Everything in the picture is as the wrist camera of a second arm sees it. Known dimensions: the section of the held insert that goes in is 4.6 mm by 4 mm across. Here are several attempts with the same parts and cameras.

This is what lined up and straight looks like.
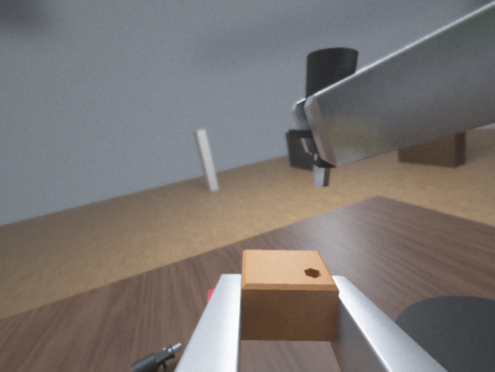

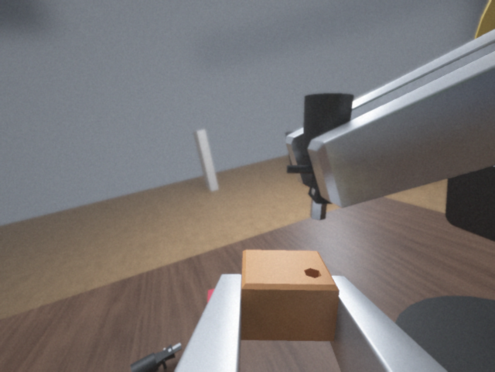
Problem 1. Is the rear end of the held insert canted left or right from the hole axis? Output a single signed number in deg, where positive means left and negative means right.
0
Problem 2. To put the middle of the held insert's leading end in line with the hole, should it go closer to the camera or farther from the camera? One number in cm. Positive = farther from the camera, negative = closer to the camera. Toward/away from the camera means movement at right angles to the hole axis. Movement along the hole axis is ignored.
0.00
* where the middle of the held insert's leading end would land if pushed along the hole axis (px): (312, 272)

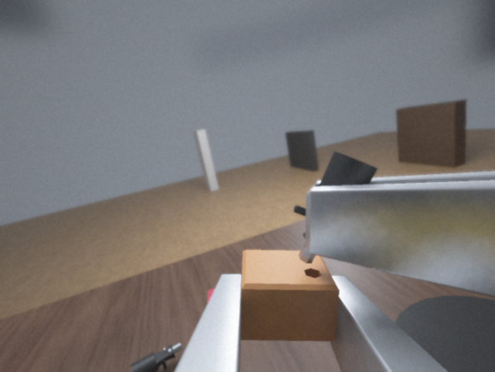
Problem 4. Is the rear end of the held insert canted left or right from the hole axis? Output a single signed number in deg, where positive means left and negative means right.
-20
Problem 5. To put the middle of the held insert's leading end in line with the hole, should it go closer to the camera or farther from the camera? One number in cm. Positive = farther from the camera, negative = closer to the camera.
-0.06
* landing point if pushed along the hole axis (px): (303, 270)

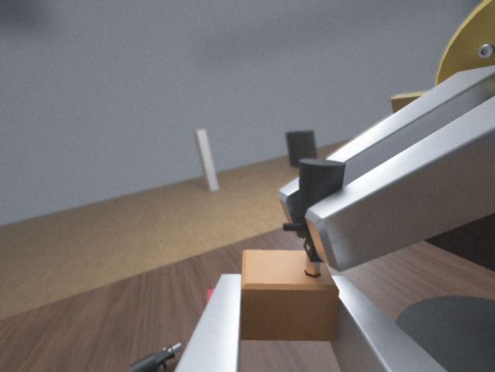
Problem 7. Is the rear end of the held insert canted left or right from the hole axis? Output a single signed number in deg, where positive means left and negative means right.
0
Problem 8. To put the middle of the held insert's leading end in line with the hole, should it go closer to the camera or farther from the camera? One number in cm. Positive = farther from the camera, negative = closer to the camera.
0.03
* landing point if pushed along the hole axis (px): (312, 273)

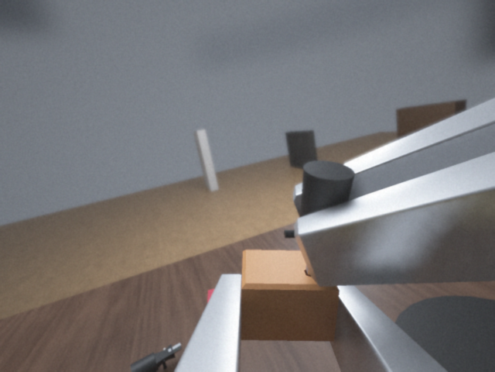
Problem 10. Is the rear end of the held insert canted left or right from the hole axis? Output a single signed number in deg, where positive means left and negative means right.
-3
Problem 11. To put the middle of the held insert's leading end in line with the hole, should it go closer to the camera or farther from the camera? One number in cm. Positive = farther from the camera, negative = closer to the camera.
0.01
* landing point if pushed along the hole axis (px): (312, 273)

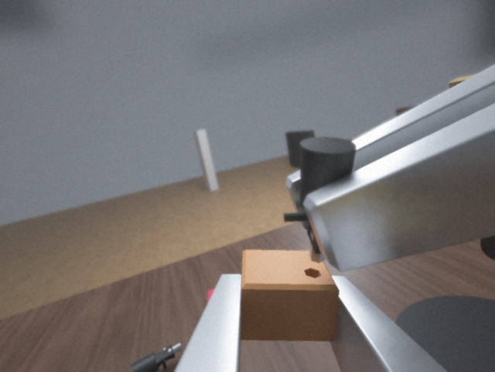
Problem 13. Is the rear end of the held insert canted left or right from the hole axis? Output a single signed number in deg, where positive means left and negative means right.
0
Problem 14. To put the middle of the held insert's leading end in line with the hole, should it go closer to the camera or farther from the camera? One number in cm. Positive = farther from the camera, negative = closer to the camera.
0.35
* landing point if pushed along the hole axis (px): (315, 279)

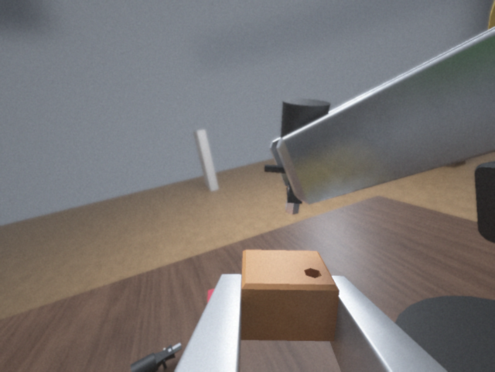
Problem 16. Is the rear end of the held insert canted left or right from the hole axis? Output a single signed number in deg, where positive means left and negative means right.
-4
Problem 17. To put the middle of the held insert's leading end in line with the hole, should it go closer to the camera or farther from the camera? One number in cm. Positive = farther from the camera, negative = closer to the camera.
-0.54
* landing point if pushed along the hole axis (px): (288, 260)

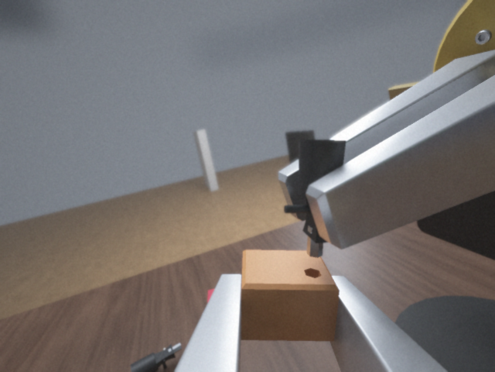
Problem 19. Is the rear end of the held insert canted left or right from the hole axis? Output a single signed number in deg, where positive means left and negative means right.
1
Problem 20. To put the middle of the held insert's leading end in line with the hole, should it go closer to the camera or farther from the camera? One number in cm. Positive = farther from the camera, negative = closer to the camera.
0.12
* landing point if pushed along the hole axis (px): (312, 275)
